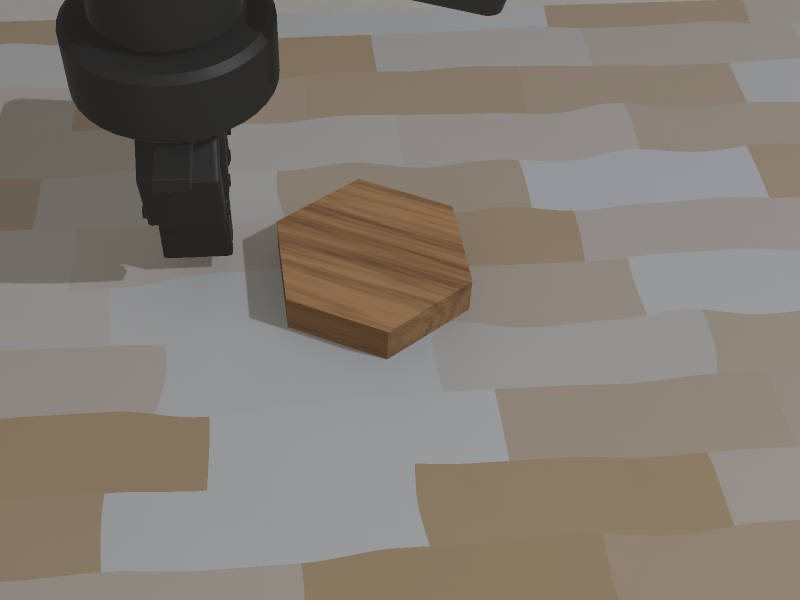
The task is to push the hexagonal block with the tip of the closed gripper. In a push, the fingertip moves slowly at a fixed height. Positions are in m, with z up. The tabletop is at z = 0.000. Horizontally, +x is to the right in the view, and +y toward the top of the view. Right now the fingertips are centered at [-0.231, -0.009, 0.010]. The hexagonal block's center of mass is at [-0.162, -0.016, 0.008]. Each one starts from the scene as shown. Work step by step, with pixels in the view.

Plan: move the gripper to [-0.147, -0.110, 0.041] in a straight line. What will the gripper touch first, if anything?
Path of the gripper's tip: [198, 244] to [417, 412]
Height above the table: 0.010 m to 0.041 m
Nothing is in the way.
Answer: Nothing

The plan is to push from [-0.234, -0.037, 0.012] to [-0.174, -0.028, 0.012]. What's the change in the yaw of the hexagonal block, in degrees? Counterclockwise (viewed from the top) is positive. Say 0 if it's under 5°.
Center of mass: [372, 265]
Path: [182, 294] to [341, 279]
Looking along the push, its line passes 0.010 m right of the center of mass.
Pushing on the right turns it counterclockwise.
Answer: 8

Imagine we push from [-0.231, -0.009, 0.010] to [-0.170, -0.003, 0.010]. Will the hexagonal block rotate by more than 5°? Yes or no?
Center of mass: [372, 265]
Path: [198, 244] to [352, 237]
Looking along the push, its line passes 0.014 m left of the center of mass.
Pushing on the left turns it clockwise.
Answer: Yes

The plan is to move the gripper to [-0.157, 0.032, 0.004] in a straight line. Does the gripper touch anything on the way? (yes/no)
Path of the gripper's tip: [198, 244] to [385, 188]
Height above the table: 0.010 m to 0.004 m
After 0.021 m, a finger hits the hexagonal block at [279, 234].
Answer: yes

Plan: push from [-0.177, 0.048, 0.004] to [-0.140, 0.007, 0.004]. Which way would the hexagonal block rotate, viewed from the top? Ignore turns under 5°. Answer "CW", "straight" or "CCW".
Center of mass: [372, 265]
Path: [340, 160] to [426, 230]
Looking along the push, its line passes 0.032 m left of the center of mass.
Pushing on the left turns it clockwise.
Answer: CW
